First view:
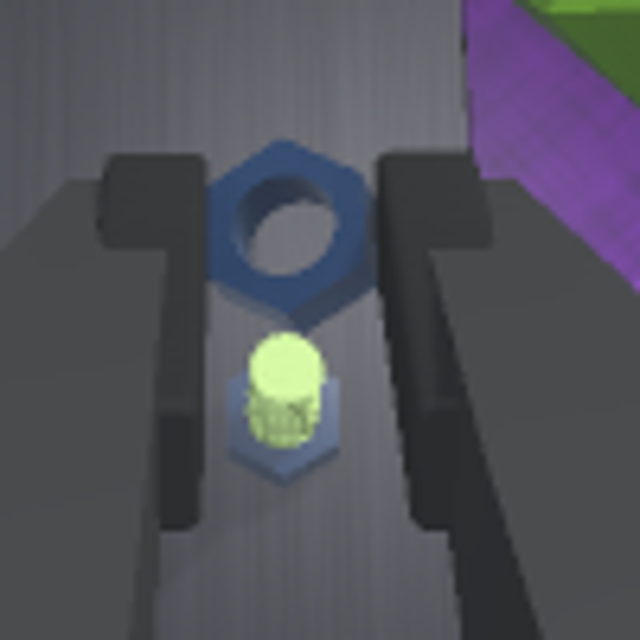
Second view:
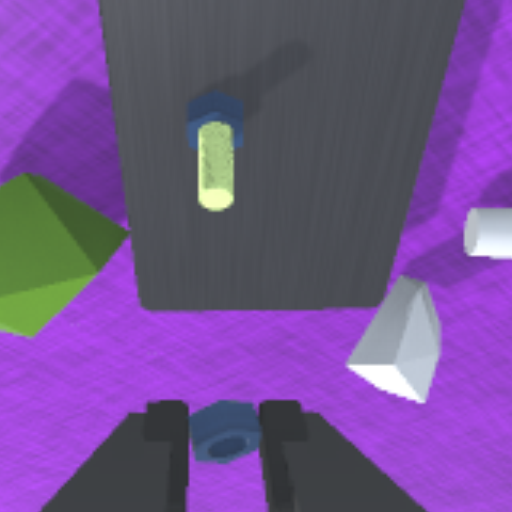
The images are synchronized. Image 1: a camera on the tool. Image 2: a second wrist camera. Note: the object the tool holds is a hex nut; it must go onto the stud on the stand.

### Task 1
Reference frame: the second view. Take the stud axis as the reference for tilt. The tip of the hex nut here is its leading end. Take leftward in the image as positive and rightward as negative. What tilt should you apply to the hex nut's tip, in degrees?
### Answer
-13°
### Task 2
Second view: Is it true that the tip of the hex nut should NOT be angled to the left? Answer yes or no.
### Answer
yes
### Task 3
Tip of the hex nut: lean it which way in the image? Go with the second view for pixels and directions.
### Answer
Right
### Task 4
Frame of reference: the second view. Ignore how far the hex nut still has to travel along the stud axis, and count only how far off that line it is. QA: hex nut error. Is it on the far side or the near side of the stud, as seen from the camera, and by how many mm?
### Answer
Near side, 4.6 mm
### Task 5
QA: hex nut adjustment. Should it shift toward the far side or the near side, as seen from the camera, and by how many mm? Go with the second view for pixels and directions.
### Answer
Far side, 4.6 mm
